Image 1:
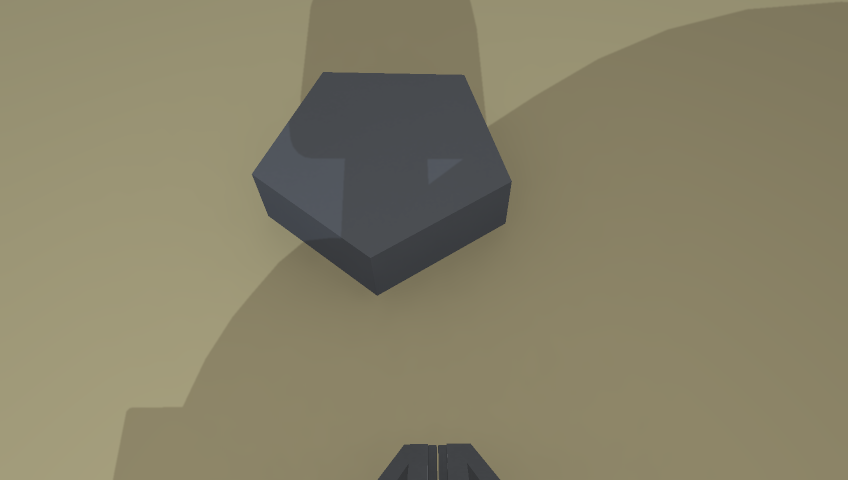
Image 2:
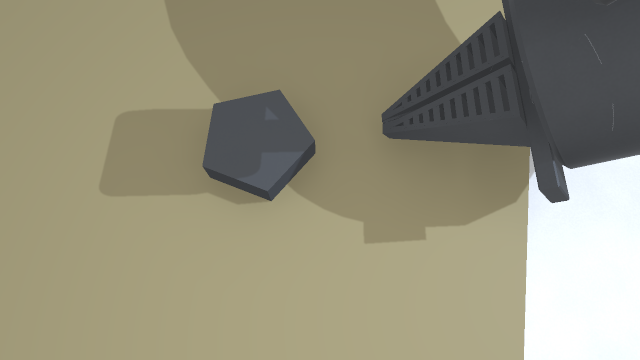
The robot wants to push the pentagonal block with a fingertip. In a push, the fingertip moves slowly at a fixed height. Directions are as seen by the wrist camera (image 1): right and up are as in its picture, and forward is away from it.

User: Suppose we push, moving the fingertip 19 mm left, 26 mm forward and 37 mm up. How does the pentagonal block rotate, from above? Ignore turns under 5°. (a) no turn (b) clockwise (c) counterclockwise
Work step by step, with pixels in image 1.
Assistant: The push goes from (437, 461) to (333, 217).
In image 1, it goes mostly up.
The center of mass is at (386, 168).
The push's line passes left of the center of mass.
Pushing up, left of the center of mass, turns it clockwise.
Answer: b

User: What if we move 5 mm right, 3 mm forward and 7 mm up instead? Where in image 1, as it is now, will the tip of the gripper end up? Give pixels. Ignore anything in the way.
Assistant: (470, 408)
